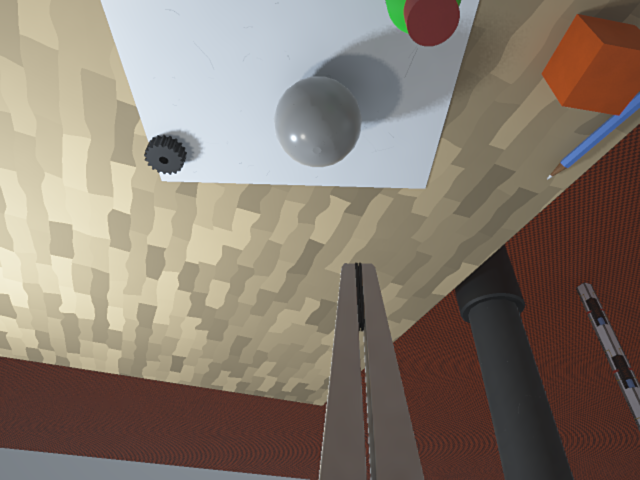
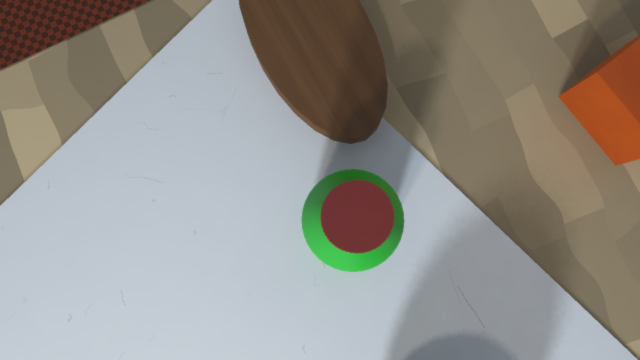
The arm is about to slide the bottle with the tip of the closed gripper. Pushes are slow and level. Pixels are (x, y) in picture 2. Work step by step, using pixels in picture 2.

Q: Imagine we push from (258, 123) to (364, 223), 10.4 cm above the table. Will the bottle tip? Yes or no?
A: Center of mass: (349, 222)
The push is 10.4 cm up, and the edge of the base is 2.2 cm past the center of mass.
Tipping takes table friction over about 0.2, and most tables have more.
Answer: Yes
